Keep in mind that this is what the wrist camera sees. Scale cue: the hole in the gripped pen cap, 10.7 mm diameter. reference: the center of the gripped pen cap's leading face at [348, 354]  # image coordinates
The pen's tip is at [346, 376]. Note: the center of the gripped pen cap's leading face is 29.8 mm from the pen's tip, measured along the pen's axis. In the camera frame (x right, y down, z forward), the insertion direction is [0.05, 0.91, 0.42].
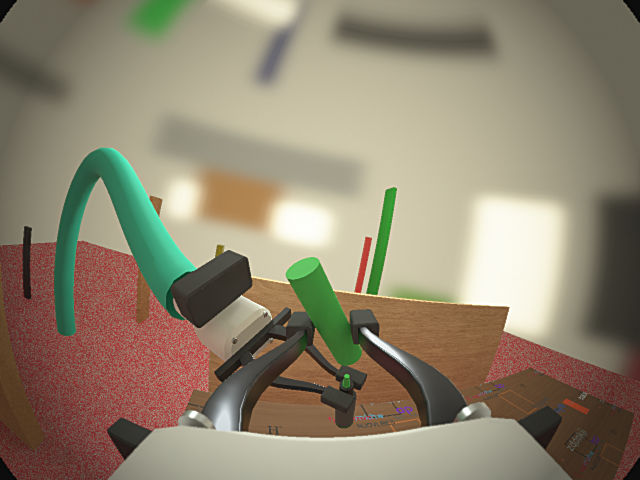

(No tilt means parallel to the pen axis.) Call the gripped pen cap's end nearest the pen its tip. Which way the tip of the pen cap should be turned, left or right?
It should be turned to the left.
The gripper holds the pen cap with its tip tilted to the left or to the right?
The tip is tilted to the right.
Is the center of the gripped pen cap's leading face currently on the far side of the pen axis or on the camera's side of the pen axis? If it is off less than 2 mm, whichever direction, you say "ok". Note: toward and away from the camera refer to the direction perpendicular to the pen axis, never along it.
camera's side
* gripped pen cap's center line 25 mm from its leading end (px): [331, 322]
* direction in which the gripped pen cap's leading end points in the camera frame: [0.38, 0.85, 0.38]
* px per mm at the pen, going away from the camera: 1.3
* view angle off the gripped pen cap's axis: 40°
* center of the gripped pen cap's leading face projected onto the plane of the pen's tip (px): [347, 384]
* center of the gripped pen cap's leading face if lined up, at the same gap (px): [348, 346]
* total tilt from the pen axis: 19°
